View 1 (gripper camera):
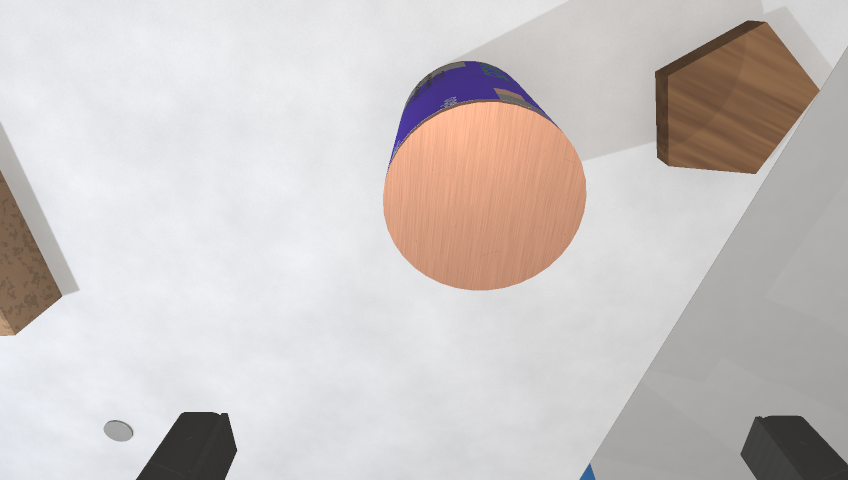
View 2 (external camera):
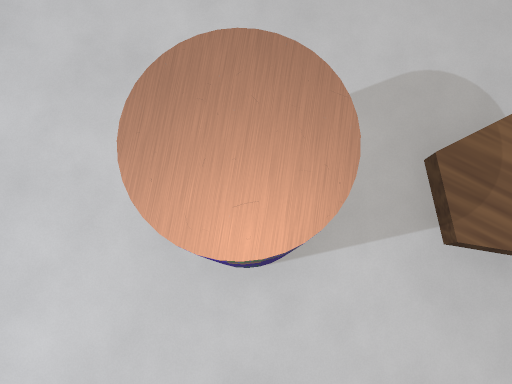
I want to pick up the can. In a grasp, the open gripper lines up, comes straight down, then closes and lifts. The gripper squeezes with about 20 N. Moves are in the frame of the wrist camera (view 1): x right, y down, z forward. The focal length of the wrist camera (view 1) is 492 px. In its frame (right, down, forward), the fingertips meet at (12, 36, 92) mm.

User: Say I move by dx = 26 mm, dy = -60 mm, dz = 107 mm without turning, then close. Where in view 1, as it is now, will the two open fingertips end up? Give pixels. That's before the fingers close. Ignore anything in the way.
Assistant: (398, 181) and (636, 181)

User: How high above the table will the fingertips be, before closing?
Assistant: 88 mm

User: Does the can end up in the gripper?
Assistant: No
